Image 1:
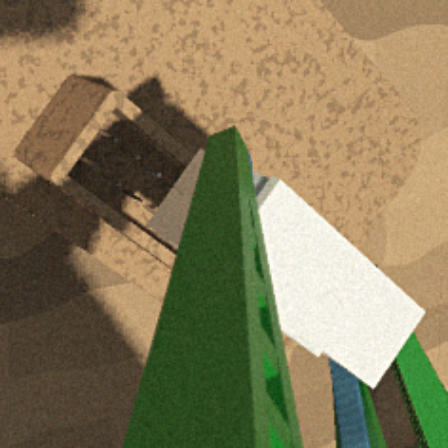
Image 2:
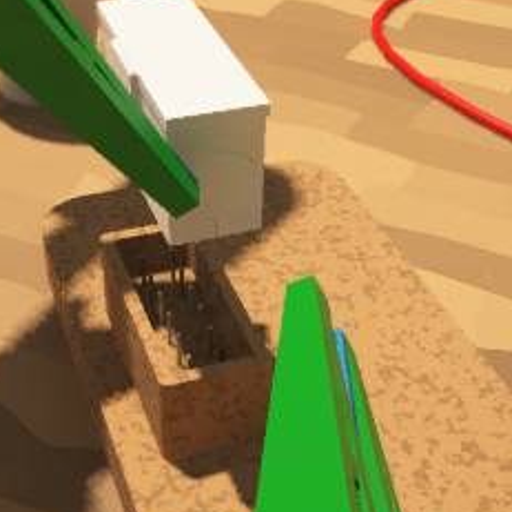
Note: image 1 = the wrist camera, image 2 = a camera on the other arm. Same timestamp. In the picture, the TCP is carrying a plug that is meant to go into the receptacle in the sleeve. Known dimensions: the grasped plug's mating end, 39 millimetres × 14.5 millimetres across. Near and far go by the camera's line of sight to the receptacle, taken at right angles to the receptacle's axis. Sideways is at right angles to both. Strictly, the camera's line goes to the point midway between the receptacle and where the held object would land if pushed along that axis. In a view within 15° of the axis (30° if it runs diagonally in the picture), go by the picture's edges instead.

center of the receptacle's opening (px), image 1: x=164, y=198
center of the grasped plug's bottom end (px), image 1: x=248, y=247
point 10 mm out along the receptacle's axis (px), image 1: x=191, y=212
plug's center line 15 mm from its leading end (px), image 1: x=302, y=277
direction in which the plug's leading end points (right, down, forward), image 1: [-0.53, -0.30, 0.79]
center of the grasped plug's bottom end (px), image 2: x=178, y=172
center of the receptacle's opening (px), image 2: x=179, y=293
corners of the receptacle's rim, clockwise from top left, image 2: x=113, y=239, x=186, y=226, x=255, y=354, x=171, y=373
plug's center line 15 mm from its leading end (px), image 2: x=176, y=89
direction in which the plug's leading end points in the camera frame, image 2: [-0.02, 0.78, 0.63]
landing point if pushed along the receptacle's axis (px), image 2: x=180, y=299
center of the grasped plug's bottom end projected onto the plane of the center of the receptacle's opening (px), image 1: x=168, y=204

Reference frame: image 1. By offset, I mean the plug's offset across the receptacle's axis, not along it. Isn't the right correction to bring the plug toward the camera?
Yes

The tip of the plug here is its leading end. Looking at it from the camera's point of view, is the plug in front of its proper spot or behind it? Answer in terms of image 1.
behind

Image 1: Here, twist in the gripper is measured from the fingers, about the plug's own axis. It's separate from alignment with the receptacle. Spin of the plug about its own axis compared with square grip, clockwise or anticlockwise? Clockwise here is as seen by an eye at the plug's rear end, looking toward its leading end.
anticlockwise

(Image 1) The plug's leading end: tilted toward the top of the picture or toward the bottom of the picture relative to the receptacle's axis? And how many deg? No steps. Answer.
0°

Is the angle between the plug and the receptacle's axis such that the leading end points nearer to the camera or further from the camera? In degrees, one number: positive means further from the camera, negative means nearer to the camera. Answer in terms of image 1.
0
